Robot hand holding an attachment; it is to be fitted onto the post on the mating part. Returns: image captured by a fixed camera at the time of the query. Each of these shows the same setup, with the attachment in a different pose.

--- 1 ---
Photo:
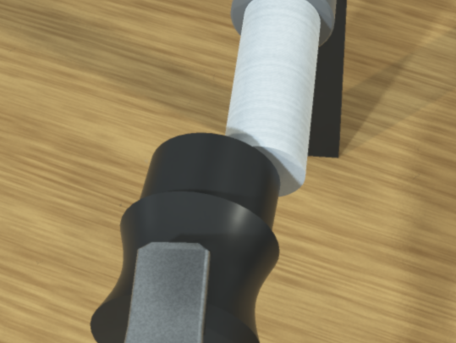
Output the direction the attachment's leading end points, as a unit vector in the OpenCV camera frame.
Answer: [0.10, -0.78, 0.62]

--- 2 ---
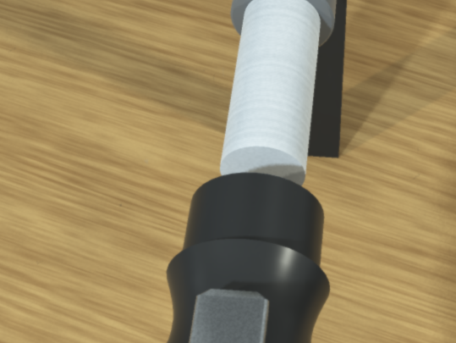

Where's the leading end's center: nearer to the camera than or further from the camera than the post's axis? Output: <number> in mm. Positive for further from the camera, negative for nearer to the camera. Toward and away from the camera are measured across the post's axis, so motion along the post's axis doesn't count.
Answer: 0.0

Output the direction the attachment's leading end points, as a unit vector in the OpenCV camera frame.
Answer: [0.05, -0.81, 0.58]

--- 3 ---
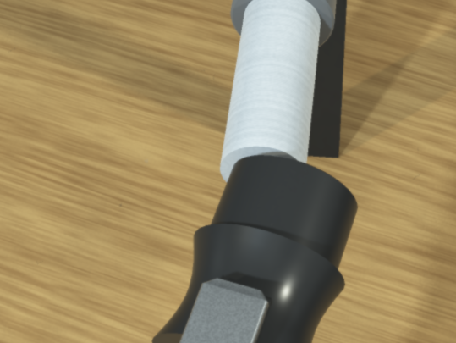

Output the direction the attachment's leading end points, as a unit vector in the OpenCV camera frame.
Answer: [0.28, -0.86, 0.42]

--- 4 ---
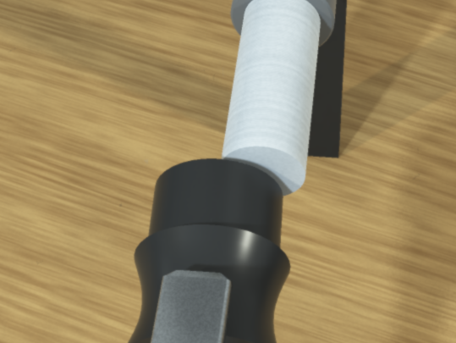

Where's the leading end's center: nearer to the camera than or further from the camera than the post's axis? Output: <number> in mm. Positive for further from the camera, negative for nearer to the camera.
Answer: 8.4

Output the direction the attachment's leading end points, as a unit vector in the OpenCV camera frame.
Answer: [0.01, -0.85, 0.53]

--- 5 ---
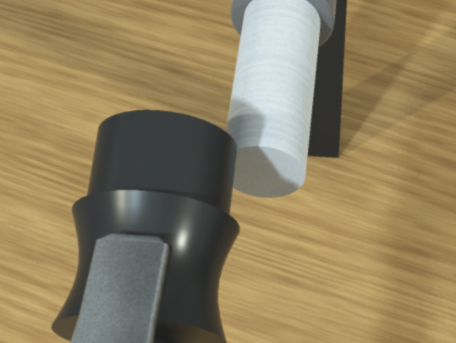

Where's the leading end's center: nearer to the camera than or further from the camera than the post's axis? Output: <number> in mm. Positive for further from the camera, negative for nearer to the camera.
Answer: -11.1

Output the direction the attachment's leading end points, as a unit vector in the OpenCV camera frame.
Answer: [0.06, -0.93, 0.36]

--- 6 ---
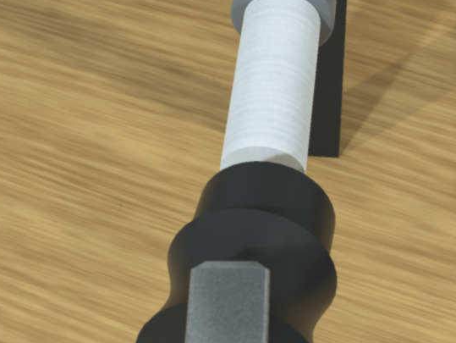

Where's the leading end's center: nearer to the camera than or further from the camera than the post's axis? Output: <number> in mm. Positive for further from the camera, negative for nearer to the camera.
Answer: -5.8

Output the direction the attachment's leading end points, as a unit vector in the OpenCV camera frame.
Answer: [0.10, -0.63, 0.77]

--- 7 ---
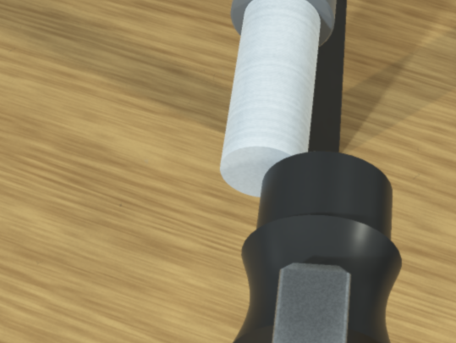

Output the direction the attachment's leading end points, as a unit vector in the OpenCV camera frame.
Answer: [0.05, -0.81, 0.58]

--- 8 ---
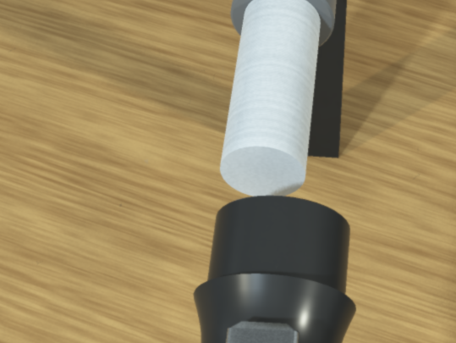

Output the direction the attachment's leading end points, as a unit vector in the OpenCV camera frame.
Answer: [0.06, -0.90, 0.43]
